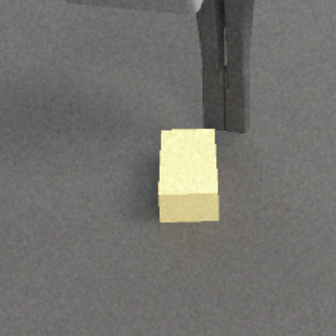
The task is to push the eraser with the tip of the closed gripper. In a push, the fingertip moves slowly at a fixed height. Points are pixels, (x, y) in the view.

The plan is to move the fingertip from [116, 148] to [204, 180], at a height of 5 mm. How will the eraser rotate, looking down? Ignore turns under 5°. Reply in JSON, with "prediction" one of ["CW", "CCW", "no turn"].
{"prediction": "CW"}
